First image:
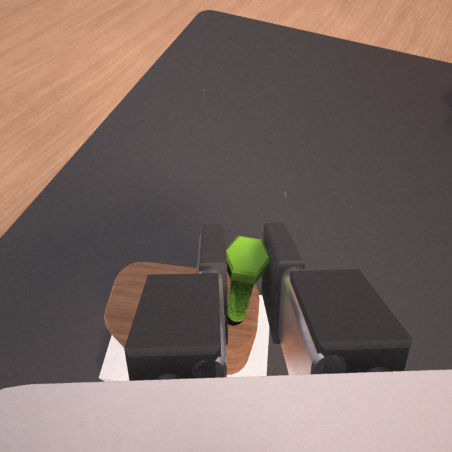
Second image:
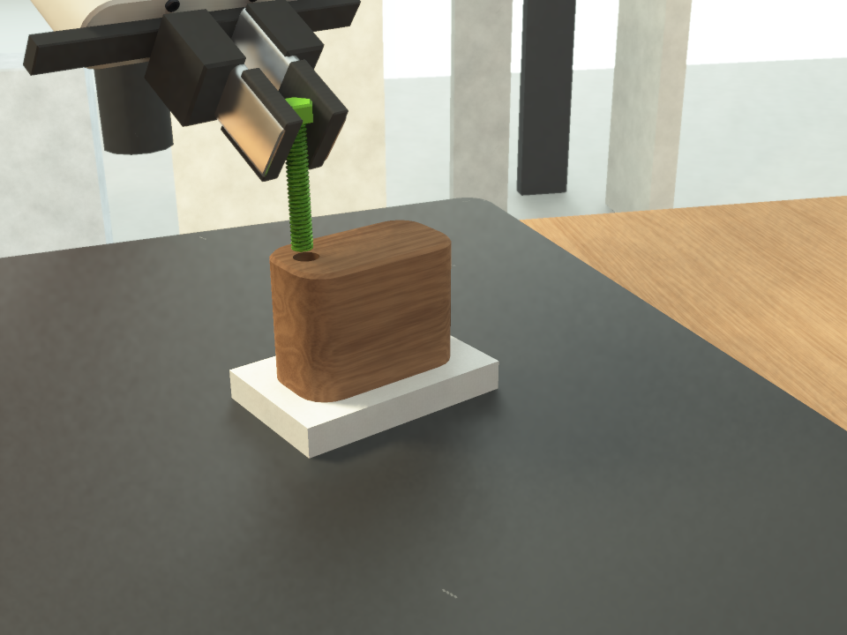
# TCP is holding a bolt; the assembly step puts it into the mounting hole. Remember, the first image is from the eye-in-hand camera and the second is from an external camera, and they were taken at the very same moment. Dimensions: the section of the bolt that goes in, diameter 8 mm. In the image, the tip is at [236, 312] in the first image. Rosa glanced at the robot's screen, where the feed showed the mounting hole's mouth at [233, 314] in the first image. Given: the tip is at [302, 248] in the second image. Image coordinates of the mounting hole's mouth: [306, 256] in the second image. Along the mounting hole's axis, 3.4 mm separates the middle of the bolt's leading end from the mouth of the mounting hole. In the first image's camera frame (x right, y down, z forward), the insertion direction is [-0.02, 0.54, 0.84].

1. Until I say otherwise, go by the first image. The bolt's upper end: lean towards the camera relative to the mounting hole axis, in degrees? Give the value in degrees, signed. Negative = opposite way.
0
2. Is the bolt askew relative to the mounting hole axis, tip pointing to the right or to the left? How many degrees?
1 degree left
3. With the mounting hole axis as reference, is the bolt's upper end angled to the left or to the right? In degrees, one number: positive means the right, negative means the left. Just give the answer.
1
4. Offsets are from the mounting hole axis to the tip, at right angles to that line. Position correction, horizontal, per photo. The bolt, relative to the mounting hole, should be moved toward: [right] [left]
Left
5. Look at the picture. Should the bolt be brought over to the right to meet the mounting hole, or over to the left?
left
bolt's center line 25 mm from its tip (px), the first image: [241, 289]
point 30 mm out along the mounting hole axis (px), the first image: [236, 287]
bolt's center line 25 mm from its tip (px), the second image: [297, 179]
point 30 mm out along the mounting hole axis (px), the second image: [302, 173]
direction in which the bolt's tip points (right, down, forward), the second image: [0.01, 0.91, 0.41]
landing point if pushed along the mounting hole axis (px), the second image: [302, 257]
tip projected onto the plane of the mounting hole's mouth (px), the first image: [236, 315]
